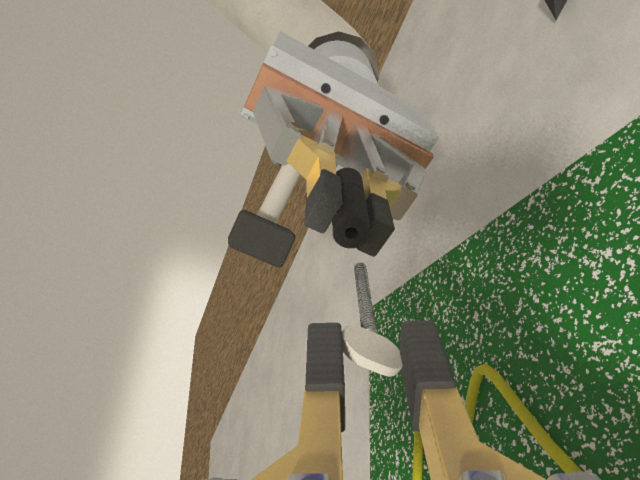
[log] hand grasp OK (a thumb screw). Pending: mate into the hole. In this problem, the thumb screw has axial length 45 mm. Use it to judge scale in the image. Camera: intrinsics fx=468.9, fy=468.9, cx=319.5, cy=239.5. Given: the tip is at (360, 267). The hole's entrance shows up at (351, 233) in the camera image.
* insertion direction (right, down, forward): [0.01, -0.53, 0.85]
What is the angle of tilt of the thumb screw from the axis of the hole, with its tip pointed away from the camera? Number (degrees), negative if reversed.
5
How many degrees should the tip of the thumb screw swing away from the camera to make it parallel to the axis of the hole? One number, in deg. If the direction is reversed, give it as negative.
-5
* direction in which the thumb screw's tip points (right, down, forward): [0.00, -0.46, 0.89]
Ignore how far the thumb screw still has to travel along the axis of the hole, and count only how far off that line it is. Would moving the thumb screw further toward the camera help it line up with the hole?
Yes
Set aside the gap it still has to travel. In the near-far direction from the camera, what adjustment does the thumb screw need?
Move it nearer the camera.
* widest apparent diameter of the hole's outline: 13 px
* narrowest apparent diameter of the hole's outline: 11 px
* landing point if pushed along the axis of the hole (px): (357, 247)
